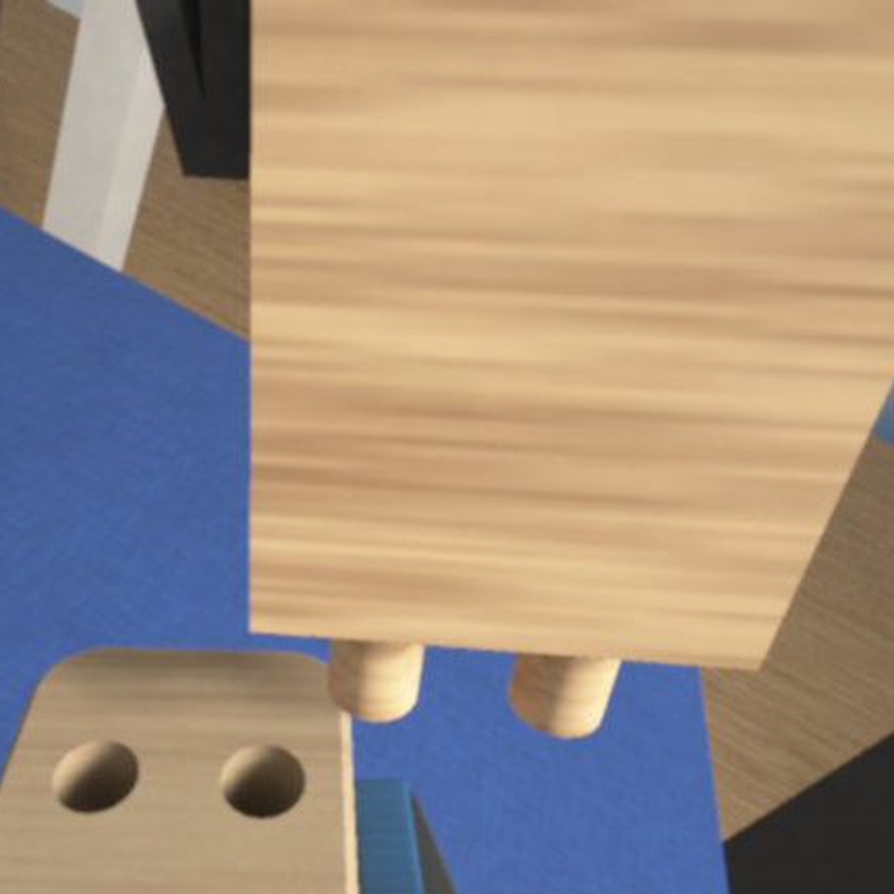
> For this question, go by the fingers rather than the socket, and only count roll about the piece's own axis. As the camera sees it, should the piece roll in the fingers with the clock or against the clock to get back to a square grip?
with the clock

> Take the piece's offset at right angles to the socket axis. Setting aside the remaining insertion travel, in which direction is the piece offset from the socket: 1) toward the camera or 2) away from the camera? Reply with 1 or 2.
2

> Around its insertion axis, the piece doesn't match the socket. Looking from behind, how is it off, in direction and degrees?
Clockwise by 3°

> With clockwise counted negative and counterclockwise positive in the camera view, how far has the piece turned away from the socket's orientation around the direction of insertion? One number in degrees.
-3°

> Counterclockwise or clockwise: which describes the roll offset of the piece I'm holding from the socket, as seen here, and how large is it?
Clockwise, 3°.

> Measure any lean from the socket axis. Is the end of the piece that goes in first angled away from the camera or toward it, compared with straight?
toward

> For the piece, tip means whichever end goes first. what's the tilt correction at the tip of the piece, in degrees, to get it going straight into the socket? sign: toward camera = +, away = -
-3°

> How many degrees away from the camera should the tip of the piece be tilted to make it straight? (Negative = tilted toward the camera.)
3°

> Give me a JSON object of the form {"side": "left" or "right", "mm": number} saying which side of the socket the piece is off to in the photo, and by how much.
{"side": "right", "mm": 25.9}

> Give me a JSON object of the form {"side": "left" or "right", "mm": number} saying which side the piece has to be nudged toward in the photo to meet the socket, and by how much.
{"side": "left", "mm": 25.9}

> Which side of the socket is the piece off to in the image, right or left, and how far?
Right, 25.9 mm
